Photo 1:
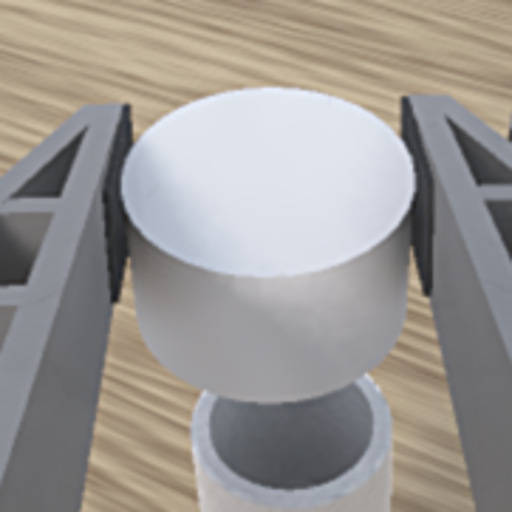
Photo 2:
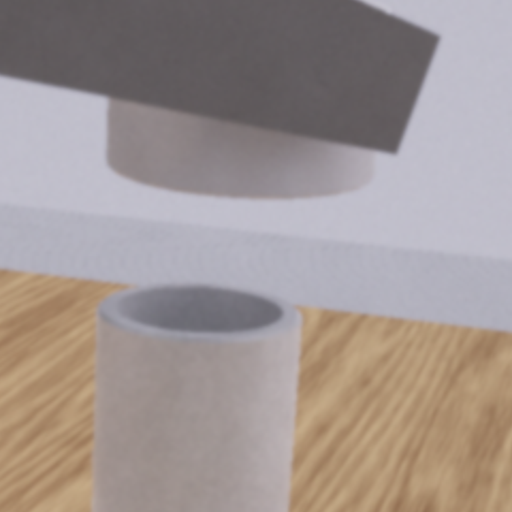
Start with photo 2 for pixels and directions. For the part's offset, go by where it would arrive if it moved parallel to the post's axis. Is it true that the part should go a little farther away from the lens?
No

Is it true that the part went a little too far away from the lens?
Yes

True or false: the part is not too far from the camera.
False

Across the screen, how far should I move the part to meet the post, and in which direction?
2.9 mm to the left
